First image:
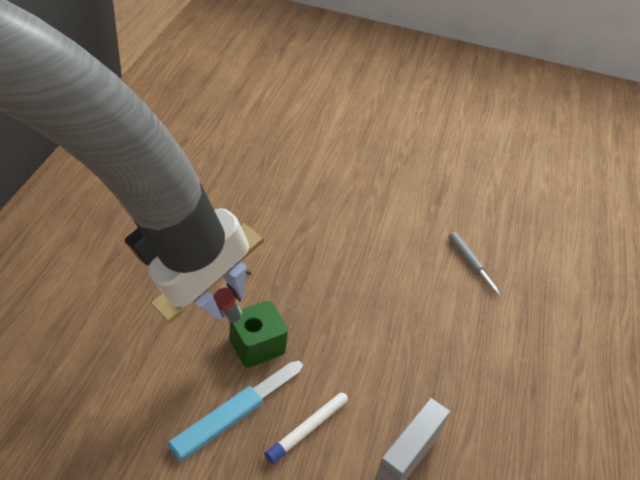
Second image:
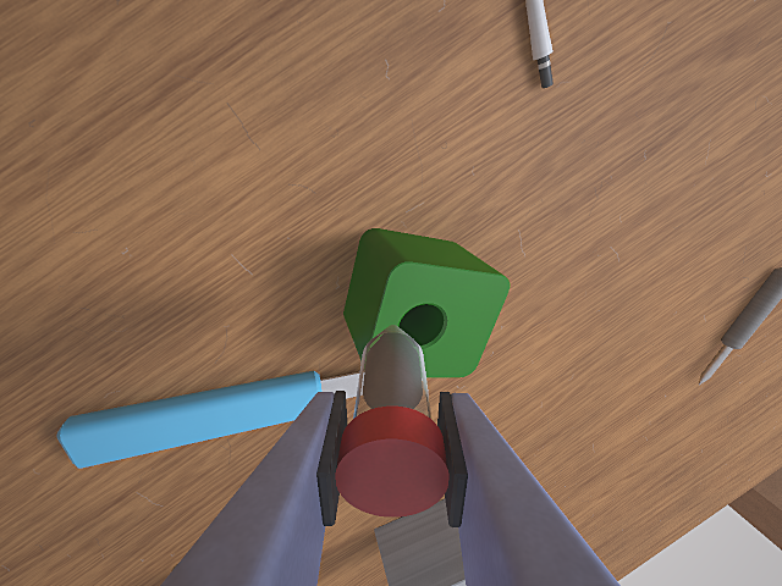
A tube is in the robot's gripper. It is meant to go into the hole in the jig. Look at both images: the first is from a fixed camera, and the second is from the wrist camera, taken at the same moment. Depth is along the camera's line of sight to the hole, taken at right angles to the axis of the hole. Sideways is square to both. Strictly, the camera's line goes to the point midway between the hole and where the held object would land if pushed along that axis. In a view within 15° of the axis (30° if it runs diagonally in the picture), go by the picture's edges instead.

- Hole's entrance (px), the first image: (253, 324)
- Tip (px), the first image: (237, 321)
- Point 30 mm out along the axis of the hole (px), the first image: (254, 304)
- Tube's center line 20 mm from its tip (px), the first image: (231, 311)
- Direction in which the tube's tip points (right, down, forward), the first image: [0.18, 0.54, 0.82]
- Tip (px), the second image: (392, 330)
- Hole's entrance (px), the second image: (422, 327)
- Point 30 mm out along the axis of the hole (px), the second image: (468, 390)
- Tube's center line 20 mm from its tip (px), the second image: (392, 375)
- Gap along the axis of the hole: 9 mm
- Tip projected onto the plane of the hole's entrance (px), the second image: (384, 315)
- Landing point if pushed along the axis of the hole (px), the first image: (237, 327)
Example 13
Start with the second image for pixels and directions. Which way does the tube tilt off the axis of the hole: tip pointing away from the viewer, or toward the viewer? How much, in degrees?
Away, 12°
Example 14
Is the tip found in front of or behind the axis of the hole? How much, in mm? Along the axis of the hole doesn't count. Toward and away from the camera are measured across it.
In front, 12 mm
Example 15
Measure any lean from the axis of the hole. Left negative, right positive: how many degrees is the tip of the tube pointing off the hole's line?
15°
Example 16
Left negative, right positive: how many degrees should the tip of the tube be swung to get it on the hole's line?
-15°
